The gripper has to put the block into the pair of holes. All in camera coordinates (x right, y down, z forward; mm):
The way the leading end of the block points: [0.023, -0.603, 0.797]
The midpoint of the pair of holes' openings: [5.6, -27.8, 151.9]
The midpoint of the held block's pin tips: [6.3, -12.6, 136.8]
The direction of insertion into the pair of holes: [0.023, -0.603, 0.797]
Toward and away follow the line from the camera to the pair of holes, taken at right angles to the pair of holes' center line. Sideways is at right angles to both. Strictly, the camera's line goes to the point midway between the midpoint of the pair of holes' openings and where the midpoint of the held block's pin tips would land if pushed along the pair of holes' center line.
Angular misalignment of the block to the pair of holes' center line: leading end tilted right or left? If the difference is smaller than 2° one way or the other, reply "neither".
neither
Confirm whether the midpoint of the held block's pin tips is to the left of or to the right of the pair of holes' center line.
right
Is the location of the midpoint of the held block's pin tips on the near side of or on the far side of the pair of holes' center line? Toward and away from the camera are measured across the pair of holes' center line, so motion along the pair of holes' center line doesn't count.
far side
